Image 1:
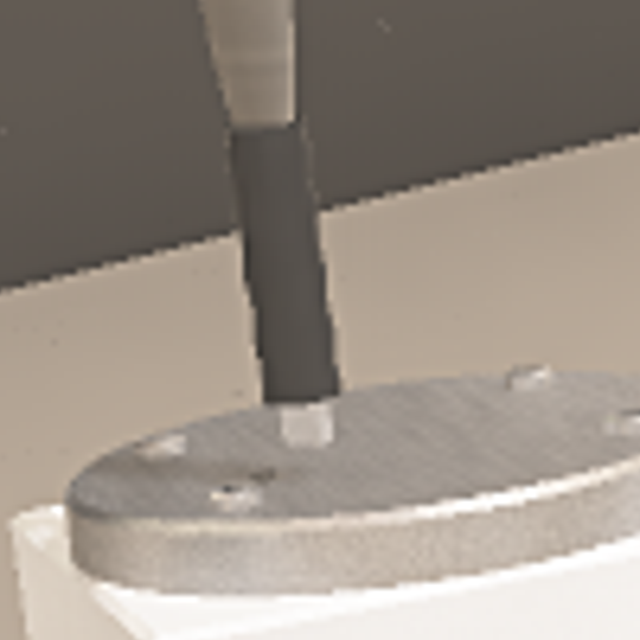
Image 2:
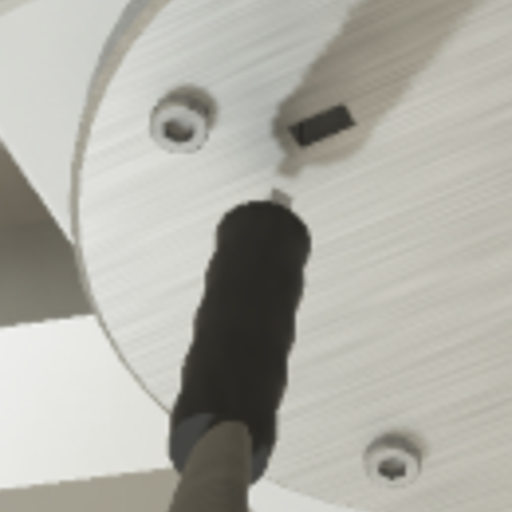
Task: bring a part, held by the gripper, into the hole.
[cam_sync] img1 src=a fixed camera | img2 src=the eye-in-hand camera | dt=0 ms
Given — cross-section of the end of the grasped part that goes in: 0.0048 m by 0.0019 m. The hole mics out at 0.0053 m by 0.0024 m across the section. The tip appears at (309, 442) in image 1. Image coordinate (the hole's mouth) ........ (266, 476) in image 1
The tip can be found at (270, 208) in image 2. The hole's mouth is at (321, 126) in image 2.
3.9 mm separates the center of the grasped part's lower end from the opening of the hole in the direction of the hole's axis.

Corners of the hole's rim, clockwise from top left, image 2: (287, 127), (343, 102), (356, 125), (300, 149)
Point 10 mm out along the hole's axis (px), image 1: (252, 377)
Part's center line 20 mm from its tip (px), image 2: (239, 353)
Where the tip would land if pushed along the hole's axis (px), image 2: (271, 184)
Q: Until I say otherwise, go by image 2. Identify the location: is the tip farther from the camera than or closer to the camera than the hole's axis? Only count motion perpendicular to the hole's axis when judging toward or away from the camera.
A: Farther
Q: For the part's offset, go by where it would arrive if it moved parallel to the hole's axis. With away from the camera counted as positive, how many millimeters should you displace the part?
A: -6 mm
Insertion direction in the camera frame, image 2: [0.11, -0.54, 0.83]
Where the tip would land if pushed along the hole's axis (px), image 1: (314, 480)
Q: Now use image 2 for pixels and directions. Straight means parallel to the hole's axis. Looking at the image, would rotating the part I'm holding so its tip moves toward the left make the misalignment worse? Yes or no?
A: No
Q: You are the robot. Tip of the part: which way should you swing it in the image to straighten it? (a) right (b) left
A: b
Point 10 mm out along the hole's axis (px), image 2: (320, 190)
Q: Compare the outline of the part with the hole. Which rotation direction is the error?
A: Counterclockwise
